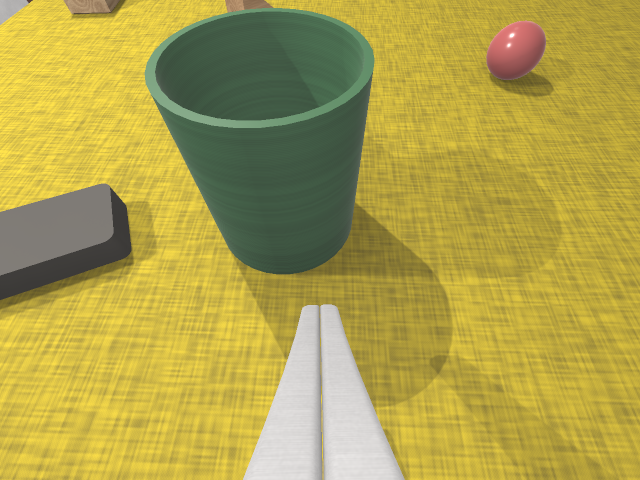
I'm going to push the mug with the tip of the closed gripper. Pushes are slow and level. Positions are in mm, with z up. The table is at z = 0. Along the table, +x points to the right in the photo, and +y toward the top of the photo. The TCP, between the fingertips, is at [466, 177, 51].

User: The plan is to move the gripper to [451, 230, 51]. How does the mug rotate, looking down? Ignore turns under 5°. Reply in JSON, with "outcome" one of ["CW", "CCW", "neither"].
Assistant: {"outcome": "neither"}
